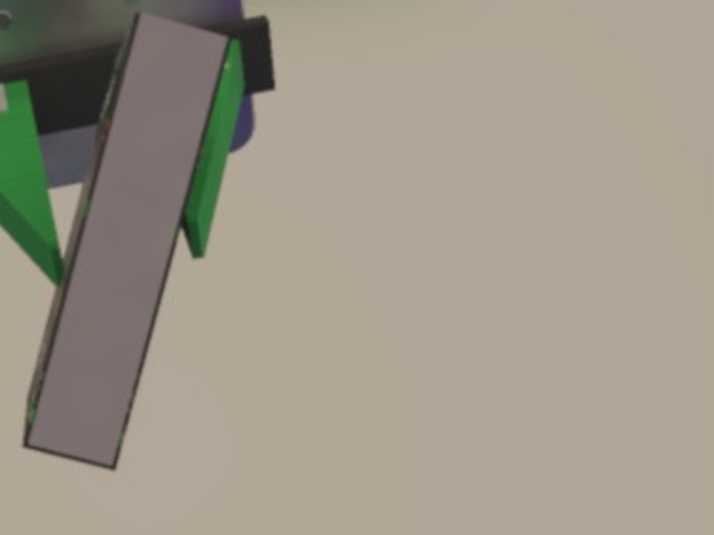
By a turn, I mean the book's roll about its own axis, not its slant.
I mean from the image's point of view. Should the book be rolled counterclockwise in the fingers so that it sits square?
Yes

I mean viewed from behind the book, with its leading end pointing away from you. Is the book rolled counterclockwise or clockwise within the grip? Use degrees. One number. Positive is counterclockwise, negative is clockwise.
26

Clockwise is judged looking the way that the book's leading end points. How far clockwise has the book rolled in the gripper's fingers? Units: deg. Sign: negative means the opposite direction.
-26

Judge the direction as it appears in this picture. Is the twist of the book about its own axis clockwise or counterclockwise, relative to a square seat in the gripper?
Clockwise
